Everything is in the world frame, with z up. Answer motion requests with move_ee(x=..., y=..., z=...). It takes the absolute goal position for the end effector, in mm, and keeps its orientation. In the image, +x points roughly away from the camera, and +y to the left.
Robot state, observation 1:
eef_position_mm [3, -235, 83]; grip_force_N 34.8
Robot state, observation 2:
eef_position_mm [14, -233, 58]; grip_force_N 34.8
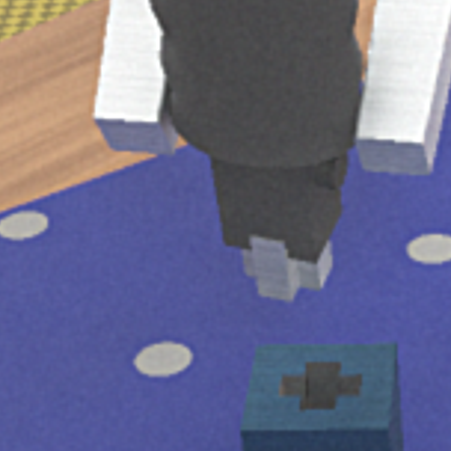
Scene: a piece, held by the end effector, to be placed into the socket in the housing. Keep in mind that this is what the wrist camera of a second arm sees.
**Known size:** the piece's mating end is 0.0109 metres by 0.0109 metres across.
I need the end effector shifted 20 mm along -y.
move_ee(x=14, y=-253, z=58)
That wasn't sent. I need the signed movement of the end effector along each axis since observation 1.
[11, 2, -25]
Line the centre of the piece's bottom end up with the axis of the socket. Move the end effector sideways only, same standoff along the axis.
move_ee(x=6, y=-237, z=58)
